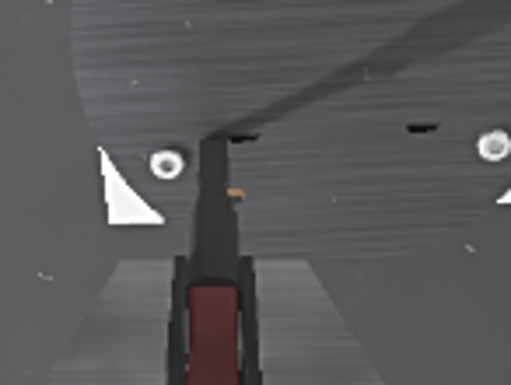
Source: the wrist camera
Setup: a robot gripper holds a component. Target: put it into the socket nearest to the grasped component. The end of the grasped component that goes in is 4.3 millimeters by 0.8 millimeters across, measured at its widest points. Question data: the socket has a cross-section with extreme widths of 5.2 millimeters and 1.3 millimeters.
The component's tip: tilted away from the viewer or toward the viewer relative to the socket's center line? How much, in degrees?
0°
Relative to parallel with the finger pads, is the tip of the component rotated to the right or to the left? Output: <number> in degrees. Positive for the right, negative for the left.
0
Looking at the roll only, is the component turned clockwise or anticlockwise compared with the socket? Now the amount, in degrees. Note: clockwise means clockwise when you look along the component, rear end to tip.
Hard to tell from this view: probably between 12° clockwise and 20° anticlockwise. A closer look or another angle would help.
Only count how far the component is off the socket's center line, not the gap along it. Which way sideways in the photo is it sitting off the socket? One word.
left
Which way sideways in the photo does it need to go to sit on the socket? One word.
right
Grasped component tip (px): [213, 141]
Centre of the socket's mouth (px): [243, 138]
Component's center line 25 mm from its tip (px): [213, 225]
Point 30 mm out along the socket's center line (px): [249, 241]
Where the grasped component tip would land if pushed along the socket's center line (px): [213, 140]
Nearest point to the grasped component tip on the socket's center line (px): [243, 139]
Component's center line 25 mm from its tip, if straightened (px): [213, 225]
